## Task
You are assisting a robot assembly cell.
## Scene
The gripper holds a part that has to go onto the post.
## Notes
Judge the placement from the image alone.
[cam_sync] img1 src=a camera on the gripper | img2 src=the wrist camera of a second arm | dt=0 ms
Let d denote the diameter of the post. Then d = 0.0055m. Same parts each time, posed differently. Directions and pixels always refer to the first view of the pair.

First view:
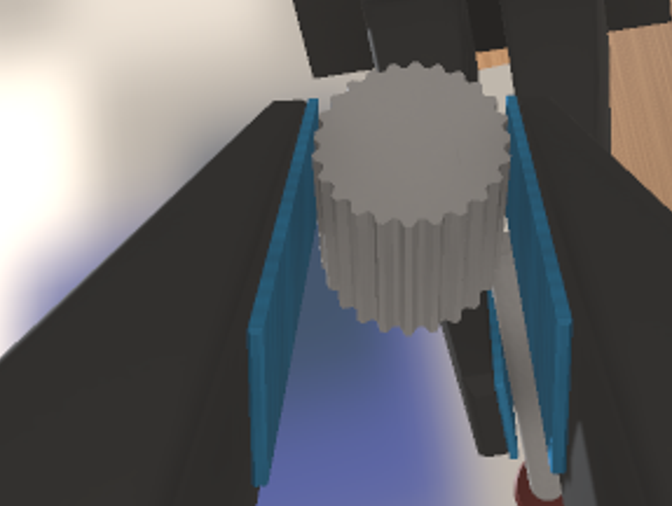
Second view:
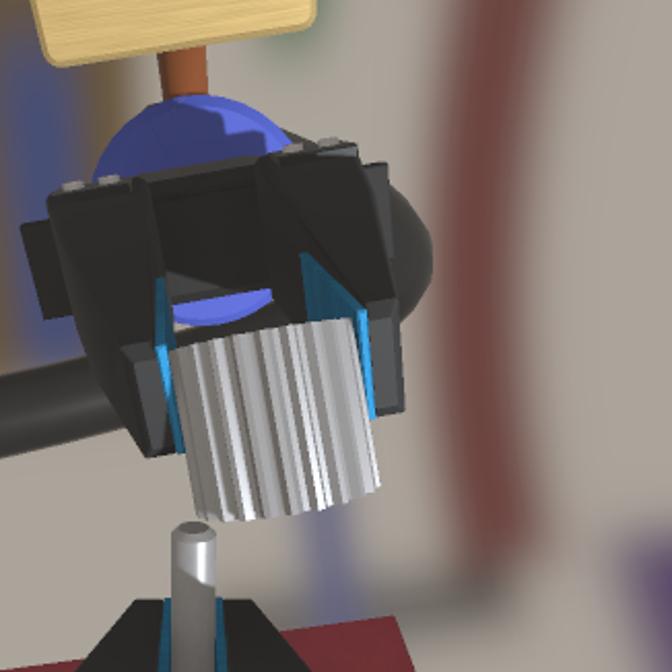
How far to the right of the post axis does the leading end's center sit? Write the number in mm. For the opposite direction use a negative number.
-11.5
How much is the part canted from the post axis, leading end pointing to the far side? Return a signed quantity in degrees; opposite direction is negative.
14
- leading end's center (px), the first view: (412, 243)
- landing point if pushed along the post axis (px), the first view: (416, 263)

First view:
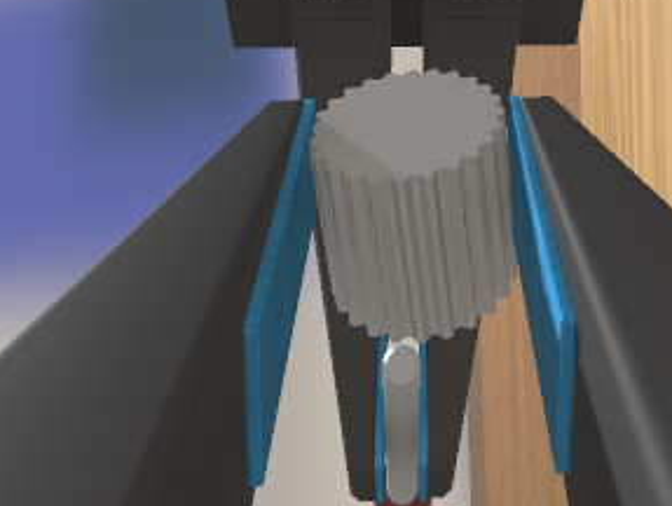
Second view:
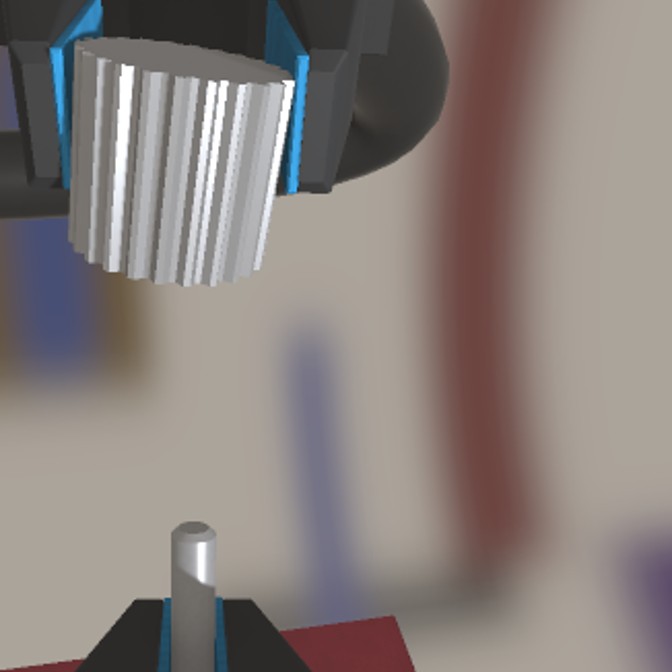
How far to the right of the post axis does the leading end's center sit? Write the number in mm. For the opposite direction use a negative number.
3.2
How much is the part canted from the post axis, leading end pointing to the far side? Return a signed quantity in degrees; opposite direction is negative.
-19
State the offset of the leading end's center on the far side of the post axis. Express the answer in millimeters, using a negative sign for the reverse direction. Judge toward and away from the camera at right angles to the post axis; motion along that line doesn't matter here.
-5.0
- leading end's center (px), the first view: (425, 266)
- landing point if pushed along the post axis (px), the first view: (423, 397)

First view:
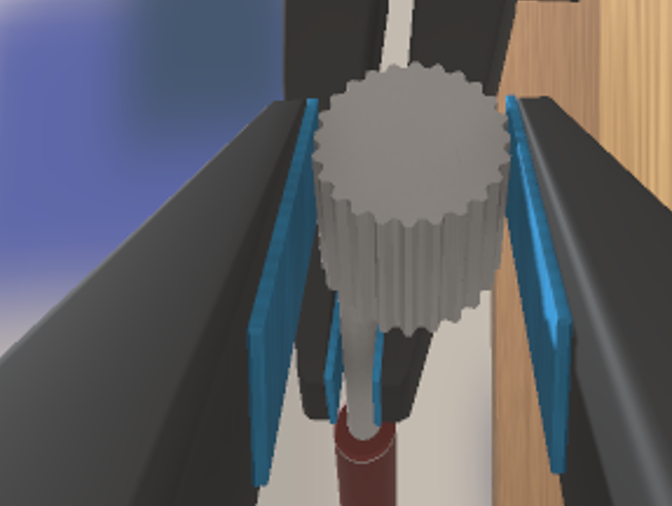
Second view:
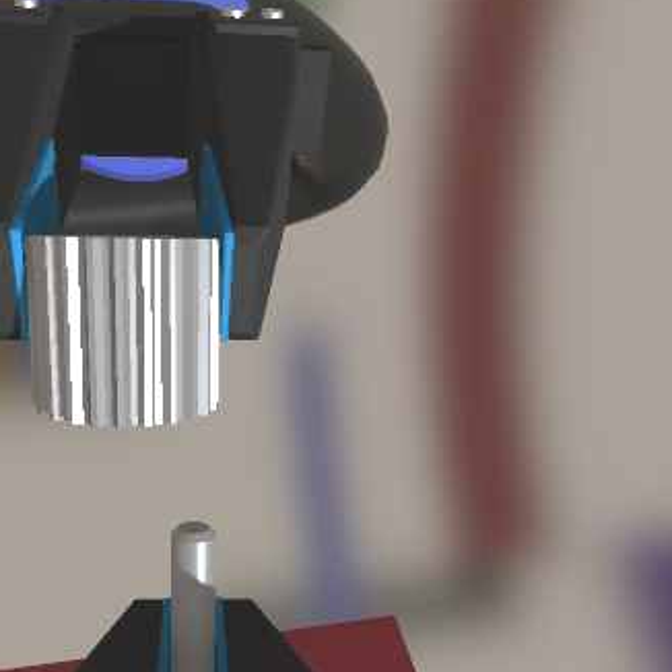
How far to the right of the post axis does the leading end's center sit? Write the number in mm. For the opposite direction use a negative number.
7.5
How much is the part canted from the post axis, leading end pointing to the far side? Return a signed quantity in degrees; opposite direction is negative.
0
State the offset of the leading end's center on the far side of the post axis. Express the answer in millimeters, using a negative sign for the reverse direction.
-6.6
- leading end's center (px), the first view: (412, 243)
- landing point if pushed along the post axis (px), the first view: (411, 306)

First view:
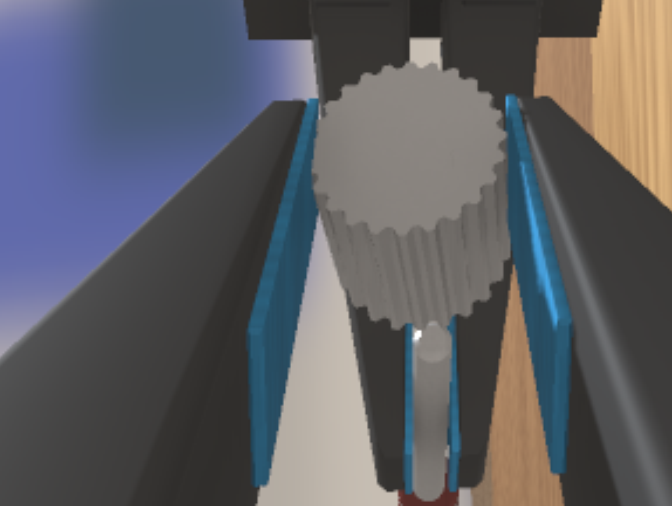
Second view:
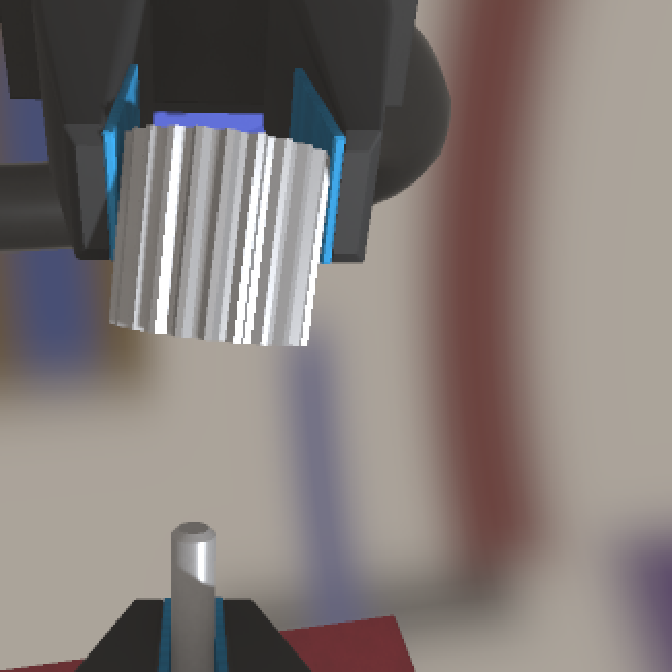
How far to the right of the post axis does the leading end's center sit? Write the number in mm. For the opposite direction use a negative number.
-1.7
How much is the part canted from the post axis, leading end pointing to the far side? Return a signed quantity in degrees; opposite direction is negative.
3
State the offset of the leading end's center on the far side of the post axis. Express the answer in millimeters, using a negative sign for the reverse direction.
-0.2
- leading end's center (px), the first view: (422, 237)
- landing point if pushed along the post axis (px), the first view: (421, 340)
